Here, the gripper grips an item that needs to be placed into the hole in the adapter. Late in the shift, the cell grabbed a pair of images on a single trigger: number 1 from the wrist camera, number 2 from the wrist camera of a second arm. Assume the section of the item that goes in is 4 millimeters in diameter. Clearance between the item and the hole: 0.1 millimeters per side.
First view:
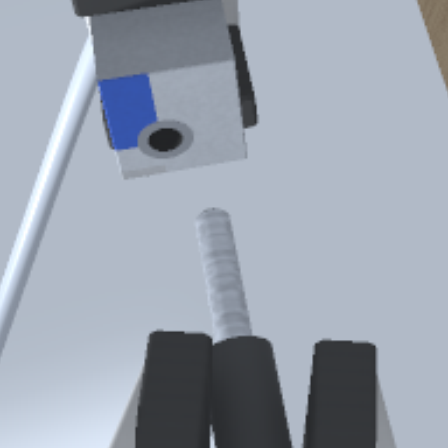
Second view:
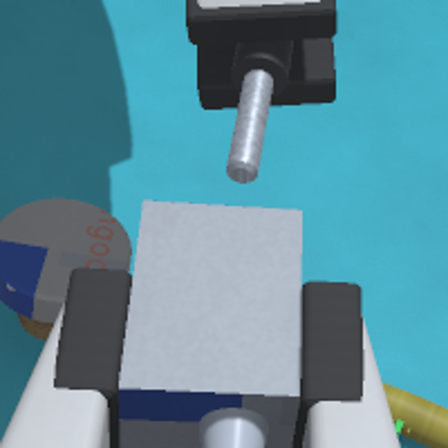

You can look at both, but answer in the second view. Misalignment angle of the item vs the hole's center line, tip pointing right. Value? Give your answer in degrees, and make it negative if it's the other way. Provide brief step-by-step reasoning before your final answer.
Tip at [241, 175]
20 mm back along its center line: [261, 68]
If it were straight, that would be at [247, 66]
The difference has a component of 13.6 px right
At about 7.36 px/mm, that's 13.6 / 7.36 = 1.8 mm
Its back end leans asin(1.8 / 20) = 5° that way, so its tip points left
So: -5

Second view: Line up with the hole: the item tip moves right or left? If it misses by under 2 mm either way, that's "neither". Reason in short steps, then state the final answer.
Tip at [241, 175], hole at [243, 240]
Gap along the axis ≈ 13.3 mm
Pushed straight in, it lands at [236, 260]
Its miss has a component of 6.2 px left
Scale that way ≈ 8.69 px/mm
Offset = 6.2 / 8.69 = 0.7 mm
So: neither

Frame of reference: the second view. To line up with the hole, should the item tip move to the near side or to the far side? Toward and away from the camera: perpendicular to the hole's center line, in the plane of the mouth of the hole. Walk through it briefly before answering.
The second view: tip at [241, 175], hole at [243, 240]
The first view: tip at [211, 215], hole at [165, 139]
Let g be the gap along the axis, d the offset away from the second view's camera, and s the offset to the right in the second view
s ≈ -0.7 mm
In the second view it looks 8.0 mm out along the axis: 0.78 g - 0.63 d = 8.0
In the first view it looks 3.8 mm across the axis (right is positive): 1.0 d + 0.01 s = 3.8
Solving: g = 13.3 mm, d = 3.8 mm
So: near side
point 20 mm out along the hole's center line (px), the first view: [186, 270]
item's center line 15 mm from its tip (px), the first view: [232, 329]
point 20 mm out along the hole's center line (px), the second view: [250, 116]
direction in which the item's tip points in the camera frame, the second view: [-0.07, 0.71, -0.70]
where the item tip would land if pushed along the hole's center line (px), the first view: [196, 130]
